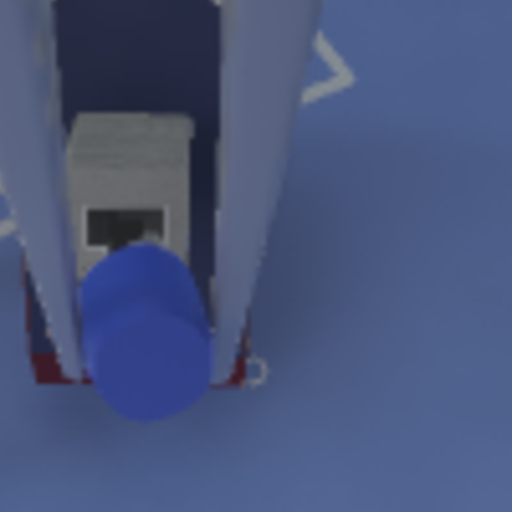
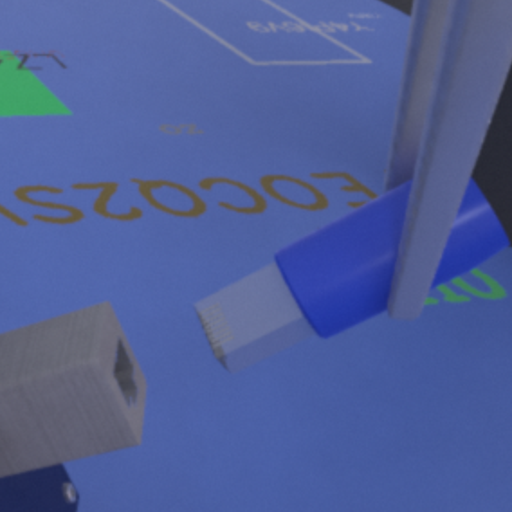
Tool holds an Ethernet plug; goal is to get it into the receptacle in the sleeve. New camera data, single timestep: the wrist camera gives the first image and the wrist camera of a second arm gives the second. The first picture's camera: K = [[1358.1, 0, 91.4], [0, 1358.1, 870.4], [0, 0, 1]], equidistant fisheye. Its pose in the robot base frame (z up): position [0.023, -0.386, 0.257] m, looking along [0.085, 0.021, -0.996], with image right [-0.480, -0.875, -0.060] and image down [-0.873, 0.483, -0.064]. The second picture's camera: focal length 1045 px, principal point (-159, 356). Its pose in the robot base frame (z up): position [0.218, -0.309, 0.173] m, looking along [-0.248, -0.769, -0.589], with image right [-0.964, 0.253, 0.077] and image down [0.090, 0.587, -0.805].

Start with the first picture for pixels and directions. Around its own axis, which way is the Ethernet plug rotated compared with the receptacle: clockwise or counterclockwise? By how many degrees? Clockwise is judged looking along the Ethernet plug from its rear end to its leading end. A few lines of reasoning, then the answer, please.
Across its leading end, its midline runs from (96, 284) to (165, 247)
Matched to the receptacle, that would run from (91, 267) to (170, 265)
So it's rolled about 28° counterclockwise
Answer: Counterclockwise, 28 degrees
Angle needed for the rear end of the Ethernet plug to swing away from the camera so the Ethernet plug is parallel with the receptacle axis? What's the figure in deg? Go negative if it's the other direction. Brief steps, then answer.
If it were straight, the Ethernet plug would be seen about 27° from end-on
It's seen about 17° from end-on
Its rear end leans 27 - 17 = 10° closer to the camera, so its leading end points farther from the camera
Answer: 10
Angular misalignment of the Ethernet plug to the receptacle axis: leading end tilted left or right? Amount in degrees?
Left, 5 degrees
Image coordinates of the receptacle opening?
(124, 226)
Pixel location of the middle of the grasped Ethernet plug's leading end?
(130, 266)
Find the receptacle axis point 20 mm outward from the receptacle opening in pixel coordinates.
(117, 282)
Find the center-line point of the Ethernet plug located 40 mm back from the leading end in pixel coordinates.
(151, 358)
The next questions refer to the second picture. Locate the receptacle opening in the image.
(123, 371)
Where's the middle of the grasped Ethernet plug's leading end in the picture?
(211, 339)
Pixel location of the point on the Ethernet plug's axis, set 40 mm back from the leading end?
(457, 216)
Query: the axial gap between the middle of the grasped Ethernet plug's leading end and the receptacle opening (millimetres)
15.4 mm
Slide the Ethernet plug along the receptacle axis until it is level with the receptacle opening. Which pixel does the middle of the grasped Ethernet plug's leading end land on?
(123, 363)
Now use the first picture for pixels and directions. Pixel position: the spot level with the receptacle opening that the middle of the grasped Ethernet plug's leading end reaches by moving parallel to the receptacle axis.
(135, 223)
